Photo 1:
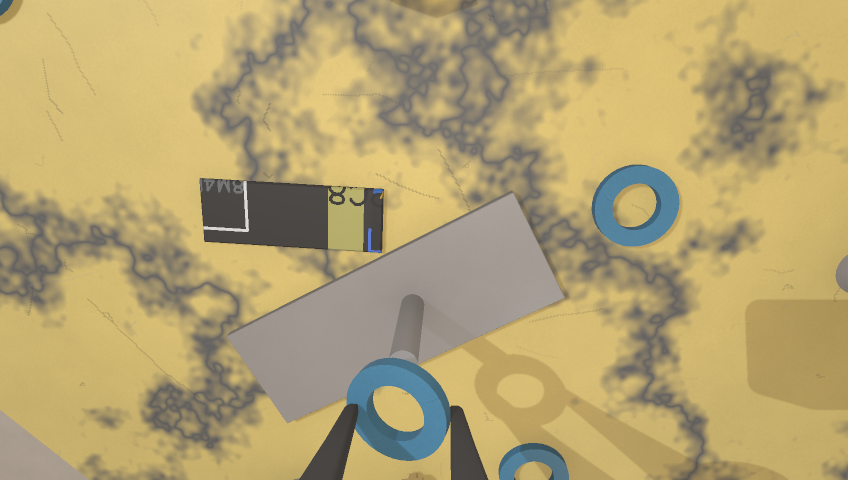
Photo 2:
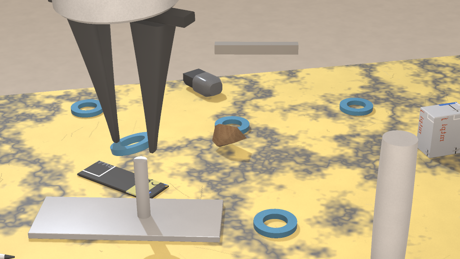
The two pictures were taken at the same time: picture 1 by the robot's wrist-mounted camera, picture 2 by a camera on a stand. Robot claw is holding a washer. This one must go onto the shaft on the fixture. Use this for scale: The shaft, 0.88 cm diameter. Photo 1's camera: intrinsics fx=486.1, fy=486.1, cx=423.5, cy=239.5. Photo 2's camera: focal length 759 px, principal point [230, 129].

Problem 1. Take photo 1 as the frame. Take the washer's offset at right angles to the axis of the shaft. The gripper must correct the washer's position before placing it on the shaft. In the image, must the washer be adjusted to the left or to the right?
To the left

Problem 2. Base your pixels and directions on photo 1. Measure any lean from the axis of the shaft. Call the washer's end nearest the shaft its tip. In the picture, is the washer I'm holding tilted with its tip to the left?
No

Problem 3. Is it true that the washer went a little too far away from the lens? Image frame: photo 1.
Yes

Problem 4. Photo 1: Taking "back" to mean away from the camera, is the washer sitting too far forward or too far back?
too far back
